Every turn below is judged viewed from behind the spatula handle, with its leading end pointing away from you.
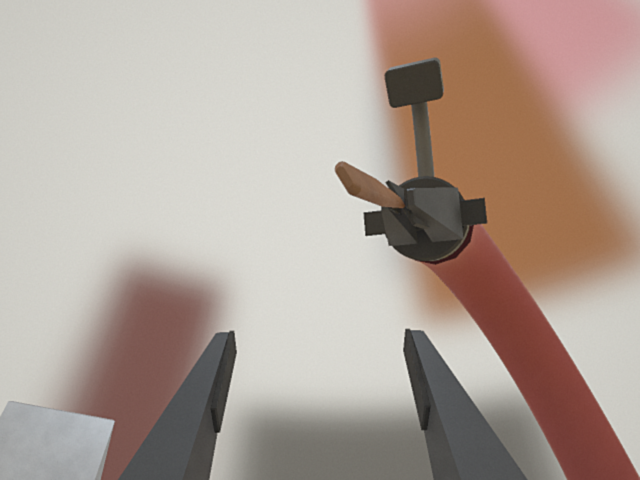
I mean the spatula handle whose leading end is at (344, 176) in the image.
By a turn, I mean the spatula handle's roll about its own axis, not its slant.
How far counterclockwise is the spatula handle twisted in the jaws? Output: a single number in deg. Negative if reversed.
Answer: -27
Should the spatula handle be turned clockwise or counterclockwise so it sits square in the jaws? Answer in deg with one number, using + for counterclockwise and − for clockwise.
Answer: 27
